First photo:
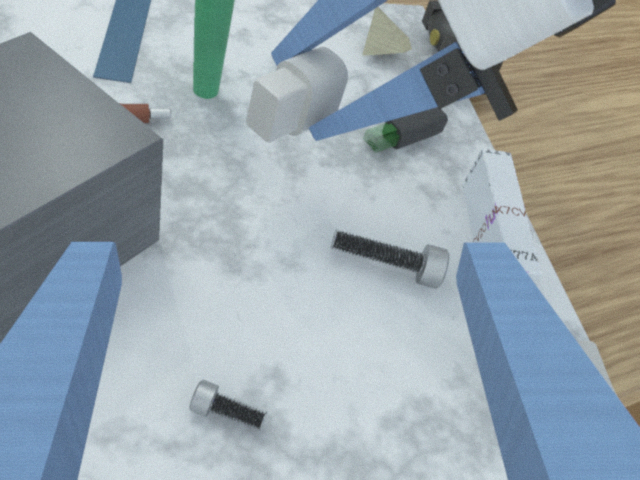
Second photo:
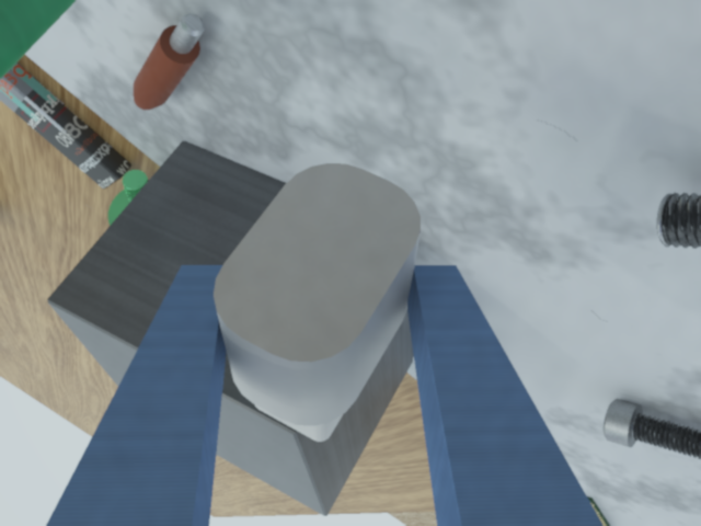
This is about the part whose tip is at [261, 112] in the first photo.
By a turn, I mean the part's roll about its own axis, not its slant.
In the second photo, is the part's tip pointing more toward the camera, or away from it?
away

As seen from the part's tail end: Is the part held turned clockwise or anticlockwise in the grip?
clockwise

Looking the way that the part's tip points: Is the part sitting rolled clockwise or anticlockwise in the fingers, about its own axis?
clockwise
